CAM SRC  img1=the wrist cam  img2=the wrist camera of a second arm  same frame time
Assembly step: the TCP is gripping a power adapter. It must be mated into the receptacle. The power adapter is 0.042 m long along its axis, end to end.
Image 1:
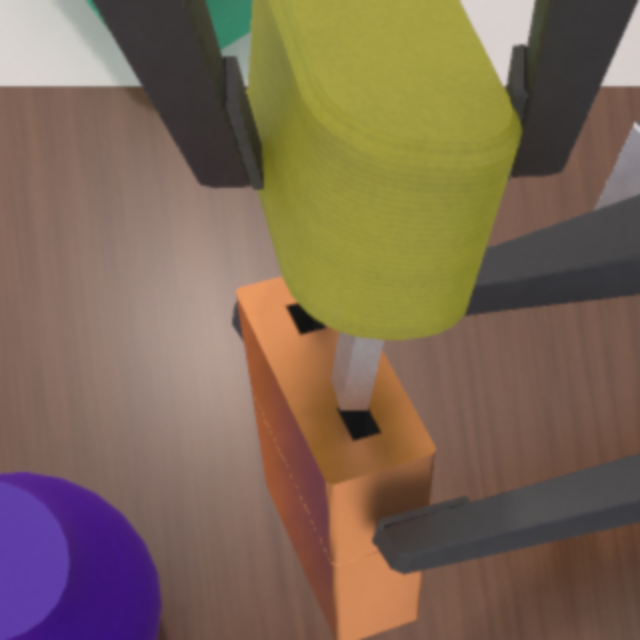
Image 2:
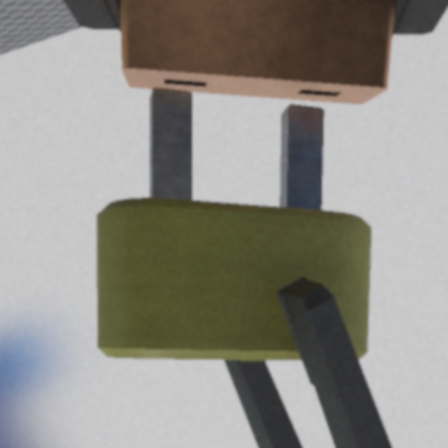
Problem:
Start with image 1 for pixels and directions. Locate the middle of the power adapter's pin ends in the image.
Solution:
(332, 342)
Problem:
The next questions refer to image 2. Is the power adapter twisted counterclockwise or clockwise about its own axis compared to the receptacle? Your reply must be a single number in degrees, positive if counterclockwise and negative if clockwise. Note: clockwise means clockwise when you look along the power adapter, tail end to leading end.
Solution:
-9
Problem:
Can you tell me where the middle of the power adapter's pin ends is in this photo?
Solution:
(238, 100)
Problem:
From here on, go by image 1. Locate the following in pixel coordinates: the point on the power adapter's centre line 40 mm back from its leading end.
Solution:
(384, 40)
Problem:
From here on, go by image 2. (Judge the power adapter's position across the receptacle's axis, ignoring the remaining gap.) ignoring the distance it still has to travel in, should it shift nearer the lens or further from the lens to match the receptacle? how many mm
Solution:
further from the lens, 1 mm
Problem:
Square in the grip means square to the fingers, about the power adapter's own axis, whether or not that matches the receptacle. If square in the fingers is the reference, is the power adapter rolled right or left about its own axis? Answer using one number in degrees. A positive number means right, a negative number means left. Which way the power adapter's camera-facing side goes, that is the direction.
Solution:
-14
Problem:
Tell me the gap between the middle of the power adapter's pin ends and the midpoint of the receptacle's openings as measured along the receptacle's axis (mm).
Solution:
2 mm
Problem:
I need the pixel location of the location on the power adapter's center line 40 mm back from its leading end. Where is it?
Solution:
(235, 347)
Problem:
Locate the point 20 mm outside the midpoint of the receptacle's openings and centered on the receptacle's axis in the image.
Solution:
(248, 215)
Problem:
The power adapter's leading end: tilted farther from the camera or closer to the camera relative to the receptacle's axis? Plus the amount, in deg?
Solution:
farther, 11 degrees
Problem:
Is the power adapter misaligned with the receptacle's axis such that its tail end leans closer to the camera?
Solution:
yes
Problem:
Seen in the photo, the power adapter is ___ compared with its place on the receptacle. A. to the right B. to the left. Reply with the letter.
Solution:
B
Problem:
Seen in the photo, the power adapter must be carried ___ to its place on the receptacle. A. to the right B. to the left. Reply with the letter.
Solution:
A
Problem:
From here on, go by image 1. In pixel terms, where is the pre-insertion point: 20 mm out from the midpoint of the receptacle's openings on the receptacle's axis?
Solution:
(326, 247)
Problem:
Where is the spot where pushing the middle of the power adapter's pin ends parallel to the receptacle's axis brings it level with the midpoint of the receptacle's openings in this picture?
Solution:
(332, 354)
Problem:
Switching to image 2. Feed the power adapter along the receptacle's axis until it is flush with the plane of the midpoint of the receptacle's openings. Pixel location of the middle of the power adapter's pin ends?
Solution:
(239, 85)
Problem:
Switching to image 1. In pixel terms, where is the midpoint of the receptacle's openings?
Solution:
(331, 367)
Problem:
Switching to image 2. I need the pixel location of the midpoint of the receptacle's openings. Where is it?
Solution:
(253, 88)
